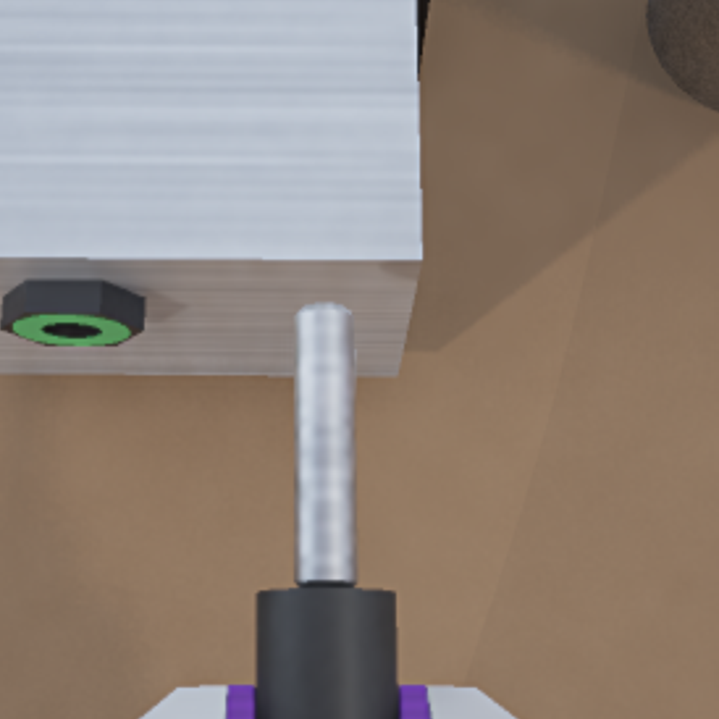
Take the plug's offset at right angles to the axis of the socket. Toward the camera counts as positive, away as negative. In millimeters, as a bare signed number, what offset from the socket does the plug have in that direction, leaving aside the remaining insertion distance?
13

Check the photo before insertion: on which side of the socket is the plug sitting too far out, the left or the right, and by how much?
The right, 18 mm
